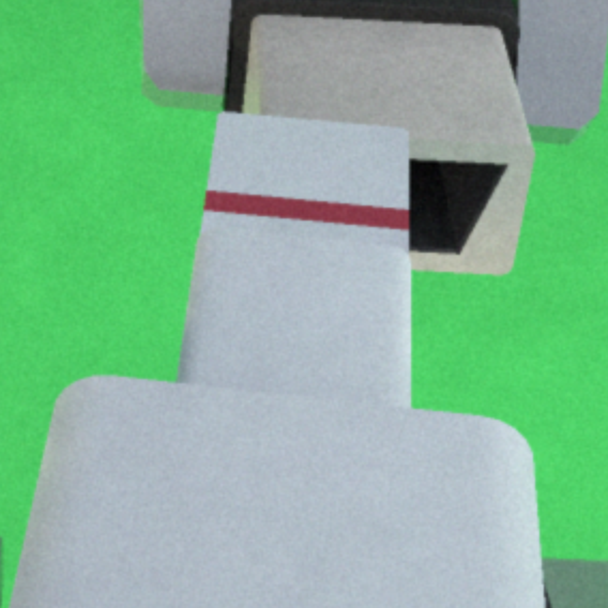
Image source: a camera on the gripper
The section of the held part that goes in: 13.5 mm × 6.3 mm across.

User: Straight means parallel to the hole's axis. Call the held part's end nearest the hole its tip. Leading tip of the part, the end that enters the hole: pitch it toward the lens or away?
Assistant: Toward the lens
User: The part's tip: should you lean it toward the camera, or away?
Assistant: toward
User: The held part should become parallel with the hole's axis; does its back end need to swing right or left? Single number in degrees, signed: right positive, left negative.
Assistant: 6
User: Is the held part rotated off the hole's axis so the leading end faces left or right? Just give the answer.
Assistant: right
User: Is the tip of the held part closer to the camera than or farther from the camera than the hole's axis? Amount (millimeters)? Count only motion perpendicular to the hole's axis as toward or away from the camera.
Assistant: 6 mm closer
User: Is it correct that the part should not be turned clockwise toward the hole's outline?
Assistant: No
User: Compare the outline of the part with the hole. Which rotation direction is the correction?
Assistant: Clockwise
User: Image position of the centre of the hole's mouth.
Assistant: (388, 204)
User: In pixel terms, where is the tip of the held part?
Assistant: (309, 154)
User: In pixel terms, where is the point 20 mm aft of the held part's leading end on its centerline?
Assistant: (296, 332)
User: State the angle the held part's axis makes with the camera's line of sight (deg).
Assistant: 34
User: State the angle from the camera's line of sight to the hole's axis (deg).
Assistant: 37
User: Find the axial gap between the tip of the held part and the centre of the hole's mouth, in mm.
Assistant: 1
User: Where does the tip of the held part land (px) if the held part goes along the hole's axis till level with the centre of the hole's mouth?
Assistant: (308, 147)
